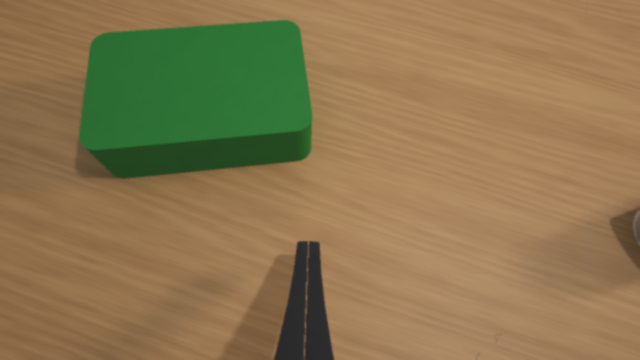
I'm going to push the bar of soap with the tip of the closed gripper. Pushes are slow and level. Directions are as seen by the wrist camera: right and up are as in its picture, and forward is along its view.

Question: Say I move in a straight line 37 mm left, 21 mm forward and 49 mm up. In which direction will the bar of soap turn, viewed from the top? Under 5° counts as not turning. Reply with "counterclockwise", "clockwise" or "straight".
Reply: straight
